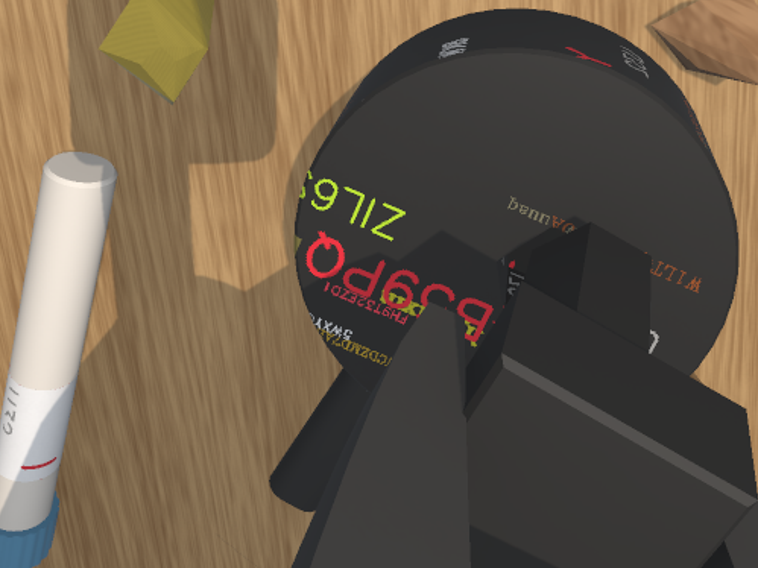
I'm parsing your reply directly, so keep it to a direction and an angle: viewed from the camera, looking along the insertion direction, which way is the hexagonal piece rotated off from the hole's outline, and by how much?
clockwise 4°

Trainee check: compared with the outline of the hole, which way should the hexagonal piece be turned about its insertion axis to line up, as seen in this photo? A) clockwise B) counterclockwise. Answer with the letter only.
B

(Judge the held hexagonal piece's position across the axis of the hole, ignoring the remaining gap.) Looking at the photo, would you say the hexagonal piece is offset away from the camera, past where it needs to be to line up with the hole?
No

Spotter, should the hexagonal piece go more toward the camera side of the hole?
No

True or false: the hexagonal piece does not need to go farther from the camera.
False

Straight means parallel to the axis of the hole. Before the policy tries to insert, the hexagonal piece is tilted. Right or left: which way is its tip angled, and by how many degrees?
Right, 6 degrees

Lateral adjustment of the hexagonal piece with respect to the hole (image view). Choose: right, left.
Left

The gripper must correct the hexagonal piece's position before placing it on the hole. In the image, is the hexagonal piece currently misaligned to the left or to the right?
To the right

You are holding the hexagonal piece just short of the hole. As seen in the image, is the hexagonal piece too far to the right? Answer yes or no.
Yes
